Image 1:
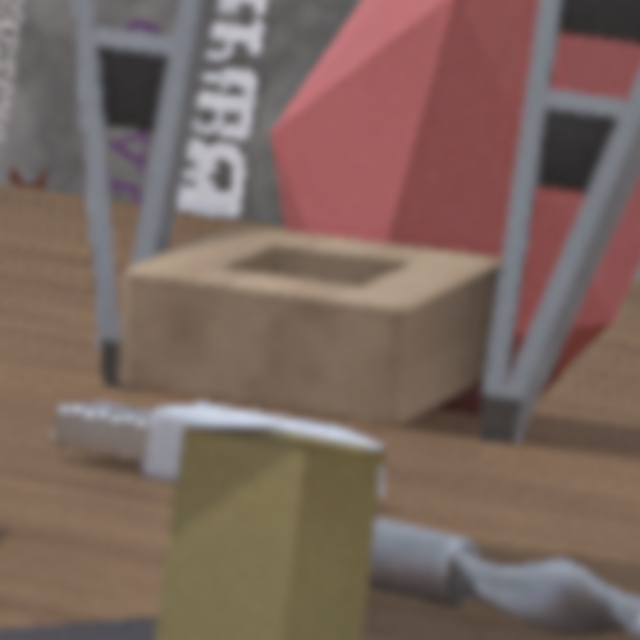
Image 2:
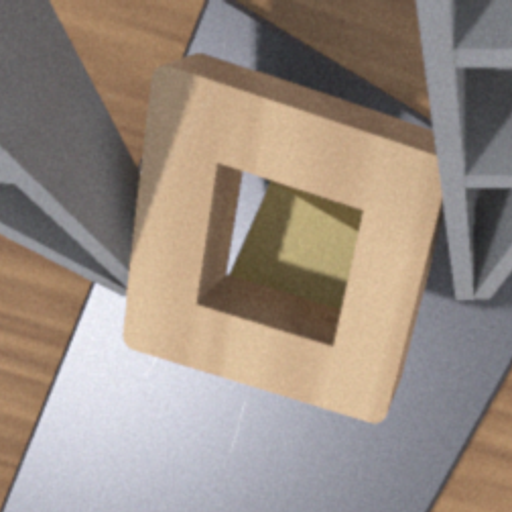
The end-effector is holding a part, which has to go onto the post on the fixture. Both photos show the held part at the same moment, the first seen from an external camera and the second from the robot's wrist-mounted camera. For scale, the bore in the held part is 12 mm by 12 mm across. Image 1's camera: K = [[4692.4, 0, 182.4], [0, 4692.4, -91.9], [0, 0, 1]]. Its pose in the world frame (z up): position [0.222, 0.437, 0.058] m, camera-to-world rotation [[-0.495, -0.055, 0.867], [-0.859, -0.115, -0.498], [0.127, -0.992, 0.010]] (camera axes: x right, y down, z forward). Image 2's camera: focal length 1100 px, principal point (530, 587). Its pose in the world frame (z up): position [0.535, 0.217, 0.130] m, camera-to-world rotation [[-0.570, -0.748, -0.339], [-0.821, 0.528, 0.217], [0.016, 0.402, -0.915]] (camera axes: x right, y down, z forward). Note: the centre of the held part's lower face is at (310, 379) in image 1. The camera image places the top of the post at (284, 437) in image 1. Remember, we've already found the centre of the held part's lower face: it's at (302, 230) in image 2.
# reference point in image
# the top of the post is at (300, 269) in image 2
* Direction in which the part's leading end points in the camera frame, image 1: [-0.05, 0.99, 0.12]
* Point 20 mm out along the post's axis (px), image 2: (256, 305)
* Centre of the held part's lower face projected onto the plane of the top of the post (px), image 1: (303, 435)
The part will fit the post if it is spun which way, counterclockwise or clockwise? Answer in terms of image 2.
clockwise
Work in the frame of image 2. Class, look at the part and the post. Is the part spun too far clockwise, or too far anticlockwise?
anticlockwise
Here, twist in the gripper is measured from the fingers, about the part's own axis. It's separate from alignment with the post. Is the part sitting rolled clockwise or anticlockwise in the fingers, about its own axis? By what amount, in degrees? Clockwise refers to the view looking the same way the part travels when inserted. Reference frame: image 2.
16 deg clockwise
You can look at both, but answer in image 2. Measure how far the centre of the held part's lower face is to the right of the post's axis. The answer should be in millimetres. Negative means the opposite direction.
1.3
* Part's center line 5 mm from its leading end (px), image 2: (289, 245)
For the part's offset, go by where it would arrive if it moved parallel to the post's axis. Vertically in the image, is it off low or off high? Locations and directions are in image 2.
High
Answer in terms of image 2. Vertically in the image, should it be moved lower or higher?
Lower
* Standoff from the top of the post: 4.4 mm
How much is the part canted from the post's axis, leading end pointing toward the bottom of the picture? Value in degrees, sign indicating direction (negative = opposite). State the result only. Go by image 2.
-8
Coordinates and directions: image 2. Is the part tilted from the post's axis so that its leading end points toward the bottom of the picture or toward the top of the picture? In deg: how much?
8 deg up
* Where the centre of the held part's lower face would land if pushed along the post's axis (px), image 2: (310, 225)
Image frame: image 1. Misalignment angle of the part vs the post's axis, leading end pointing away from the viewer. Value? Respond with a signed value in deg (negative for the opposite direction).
8
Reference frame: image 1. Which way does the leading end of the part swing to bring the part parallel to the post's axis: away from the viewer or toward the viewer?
Toward
